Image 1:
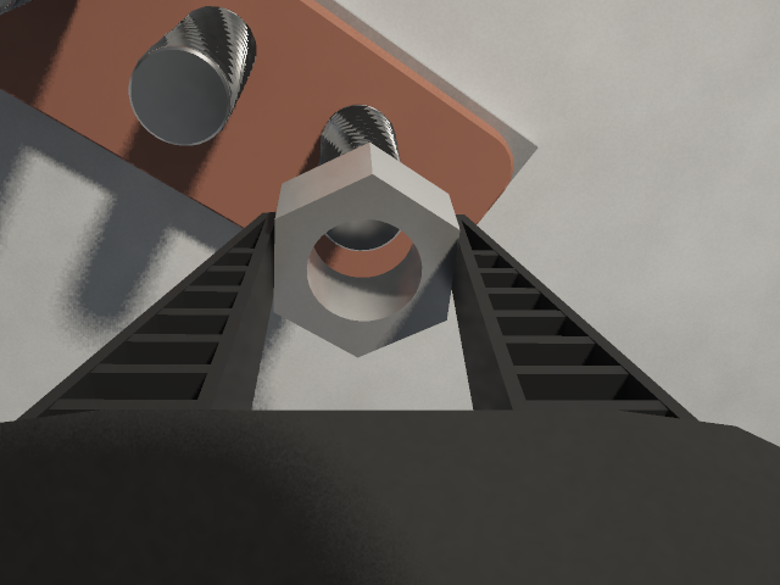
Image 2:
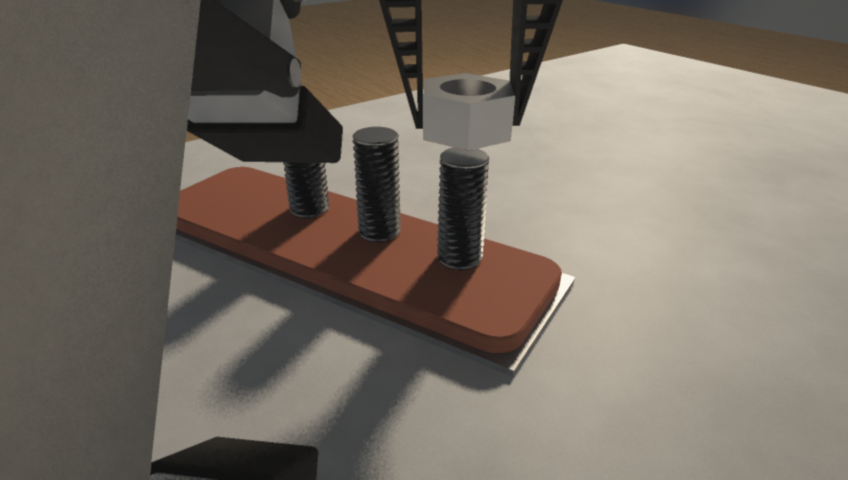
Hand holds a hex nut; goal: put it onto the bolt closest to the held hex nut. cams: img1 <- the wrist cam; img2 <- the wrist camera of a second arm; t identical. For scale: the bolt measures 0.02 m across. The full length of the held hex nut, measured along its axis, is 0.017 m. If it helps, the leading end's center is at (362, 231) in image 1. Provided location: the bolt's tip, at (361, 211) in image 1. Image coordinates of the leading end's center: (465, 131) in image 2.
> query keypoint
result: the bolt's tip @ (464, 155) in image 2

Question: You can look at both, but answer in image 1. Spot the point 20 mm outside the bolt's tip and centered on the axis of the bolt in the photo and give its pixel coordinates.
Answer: (363, 254)
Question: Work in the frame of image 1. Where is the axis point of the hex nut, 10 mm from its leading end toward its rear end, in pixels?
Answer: (363, 254)
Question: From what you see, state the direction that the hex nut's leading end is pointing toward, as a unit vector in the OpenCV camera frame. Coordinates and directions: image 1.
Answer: [-0.05, -0.49, 0.87]
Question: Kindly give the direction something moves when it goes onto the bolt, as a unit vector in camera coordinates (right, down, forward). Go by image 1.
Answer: [-0.05, -0.49, 0.87]
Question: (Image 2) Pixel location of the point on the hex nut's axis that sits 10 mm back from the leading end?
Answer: (467, 106)
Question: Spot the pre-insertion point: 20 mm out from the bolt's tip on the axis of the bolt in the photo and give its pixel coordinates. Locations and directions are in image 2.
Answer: (466, 104)
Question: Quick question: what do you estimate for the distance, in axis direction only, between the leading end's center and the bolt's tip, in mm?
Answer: 9.6
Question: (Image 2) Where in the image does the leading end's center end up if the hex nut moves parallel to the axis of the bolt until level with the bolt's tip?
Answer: (464, 155)
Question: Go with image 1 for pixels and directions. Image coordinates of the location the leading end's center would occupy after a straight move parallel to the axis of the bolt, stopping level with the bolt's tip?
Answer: (361, 212)
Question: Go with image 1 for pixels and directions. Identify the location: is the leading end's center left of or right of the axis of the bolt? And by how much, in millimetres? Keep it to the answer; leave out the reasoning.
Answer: 0.0 mm
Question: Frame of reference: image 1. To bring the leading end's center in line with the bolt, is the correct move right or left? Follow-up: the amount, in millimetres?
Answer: 0.0 mm
